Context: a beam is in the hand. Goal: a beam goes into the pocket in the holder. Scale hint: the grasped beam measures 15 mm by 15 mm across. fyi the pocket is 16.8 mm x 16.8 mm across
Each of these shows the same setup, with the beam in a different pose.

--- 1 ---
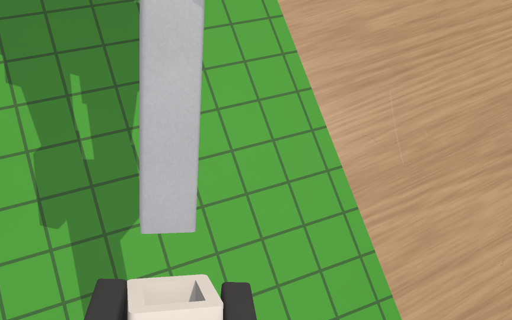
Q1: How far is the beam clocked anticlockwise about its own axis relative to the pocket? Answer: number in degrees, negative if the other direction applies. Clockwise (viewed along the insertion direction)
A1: -1
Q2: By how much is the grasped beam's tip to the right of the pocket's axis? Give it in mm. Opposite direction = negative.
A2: -2
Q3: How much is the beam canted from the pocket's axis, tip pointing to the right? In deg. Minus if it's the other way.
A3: -1
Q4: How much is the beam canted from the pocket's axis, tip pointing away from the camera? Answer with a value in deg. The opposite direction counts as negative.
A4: 9
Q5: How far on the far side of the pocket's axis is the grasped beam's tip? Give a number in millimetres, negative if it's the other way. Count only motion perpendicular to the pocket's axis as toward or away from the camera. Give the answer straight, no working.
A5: 0
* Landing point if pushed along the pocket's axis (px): (166,291)

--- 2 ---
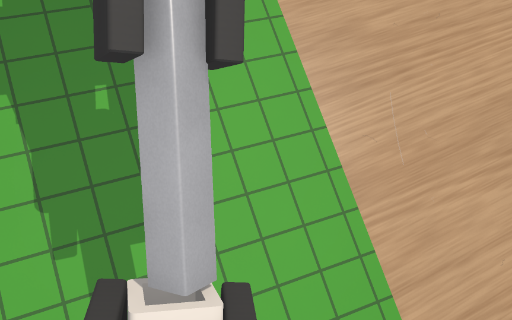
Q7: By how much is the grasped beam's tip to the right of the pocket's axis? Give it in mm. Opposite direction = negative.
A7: 3
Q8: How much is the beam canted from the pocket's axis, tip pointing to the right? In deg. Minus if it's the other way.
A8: 3
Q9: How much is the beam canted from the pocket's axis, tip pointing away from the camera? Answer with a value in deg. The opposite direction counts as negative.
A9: 0
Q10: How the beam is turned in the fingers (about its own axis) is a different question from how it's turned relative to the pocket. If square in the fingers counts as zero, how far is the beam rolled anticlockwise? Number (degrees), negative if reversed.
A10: 28
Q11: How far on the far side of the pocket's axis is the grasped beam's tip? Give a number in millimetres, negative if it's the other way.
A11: 0
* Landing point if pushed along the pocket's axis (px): (182,290)

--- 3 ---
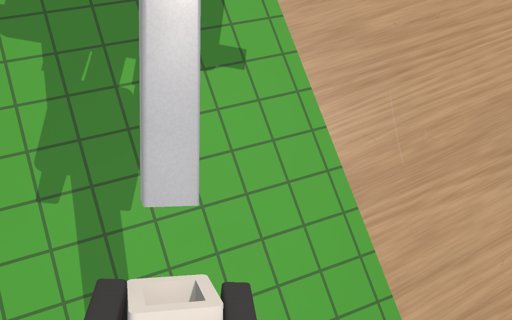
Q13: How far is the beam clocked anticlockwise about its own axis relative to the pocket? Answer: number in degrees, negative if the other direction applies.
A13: 1
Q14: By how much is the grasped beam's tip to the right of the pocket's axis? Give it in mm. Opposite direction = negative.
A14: -1
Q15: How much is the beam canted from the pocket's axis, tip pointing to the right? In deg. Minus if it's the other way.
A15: 0
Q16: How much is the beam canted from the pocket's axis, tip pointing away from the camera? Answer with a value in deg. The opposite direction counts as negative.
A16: 0
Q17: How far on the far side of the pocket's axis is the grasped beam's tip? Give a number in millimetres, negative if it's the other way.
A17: -1
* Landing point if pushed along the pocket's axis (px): (168,293)

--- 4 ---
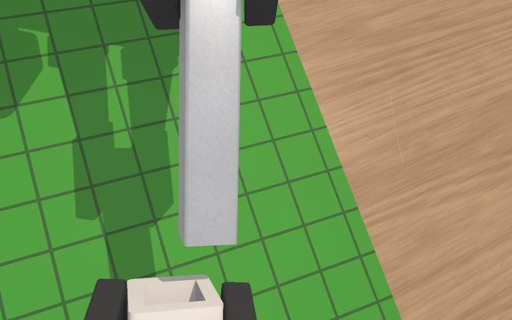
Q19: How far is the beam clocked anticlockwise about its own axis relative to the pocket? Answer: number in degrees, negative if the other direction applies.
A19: -1
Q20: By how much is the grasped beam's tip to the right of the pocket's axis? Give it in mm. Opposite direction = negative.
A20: 10
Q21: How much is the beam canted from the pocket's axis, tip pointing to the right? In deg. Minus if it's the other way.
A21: 0
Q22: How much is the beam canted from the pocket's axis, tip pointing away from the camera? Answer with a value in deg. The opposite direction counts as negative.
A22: 0
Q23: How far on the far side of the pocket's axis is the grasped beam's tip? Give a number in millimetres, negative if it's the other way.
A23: 1
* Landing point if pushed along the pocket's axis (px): (206,290)

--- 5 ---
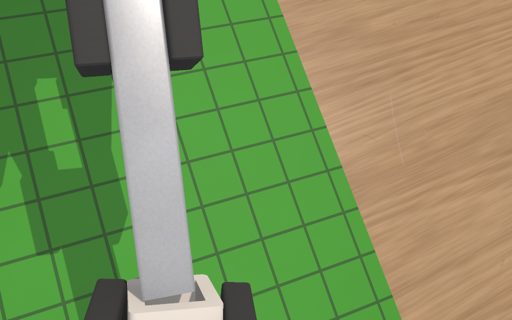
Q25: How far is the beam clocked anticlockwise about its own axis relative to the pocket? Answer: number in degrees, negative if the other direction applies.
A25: -1
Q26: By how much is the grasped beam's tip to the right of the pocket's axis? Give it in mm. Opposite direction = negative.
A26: -2
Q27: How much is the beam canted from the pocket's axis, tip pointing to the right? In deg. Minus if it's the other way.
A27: 7
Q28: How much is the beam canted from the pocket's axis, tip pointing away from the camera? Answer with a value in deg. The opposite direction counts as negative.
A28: -1
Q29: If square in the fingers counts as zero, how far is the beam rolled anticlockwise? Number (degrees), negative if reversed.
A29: -1
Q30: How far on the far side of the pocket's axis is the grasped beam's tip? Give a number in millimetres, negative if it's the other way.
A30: 0
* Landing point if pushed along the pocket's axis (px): (166,291)

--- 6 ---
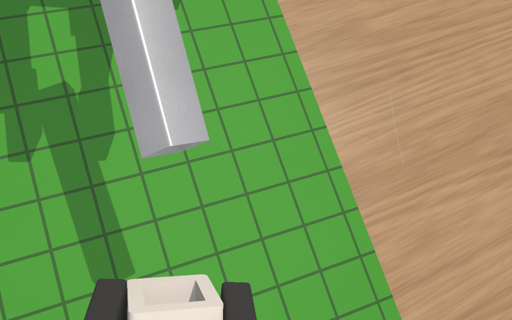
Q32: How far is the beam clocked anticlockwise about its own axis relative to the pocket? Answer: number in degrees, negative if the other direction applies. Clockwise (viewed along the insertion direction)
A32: 30
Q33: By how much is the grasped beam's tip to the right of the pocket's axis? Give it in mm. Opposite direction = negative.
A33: 1
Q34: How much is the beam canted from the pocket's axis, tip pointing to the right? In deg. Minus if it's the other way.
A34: 15
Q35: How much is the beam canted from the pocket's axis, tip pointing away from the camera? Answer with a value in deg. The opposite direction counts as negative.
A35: -10
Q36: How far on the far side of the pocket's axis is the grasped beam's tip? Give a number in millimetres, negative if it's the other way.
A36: 2
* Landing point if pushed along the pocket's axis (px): (175,288)
